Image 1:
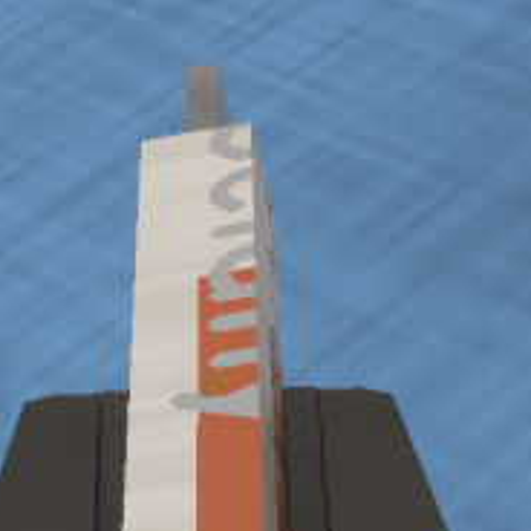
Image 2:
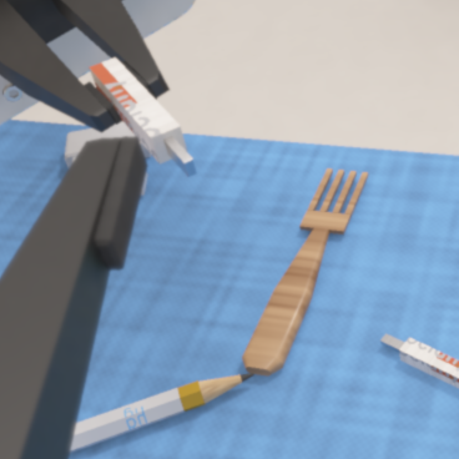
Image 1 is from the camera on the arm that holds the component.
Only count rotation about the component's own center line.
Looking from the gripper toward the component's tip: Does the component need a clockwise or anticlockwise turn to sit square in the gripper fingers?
clockwise
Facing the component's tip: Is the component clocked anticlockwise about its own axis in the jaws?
no
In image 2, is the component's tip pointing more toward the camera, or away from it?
toward
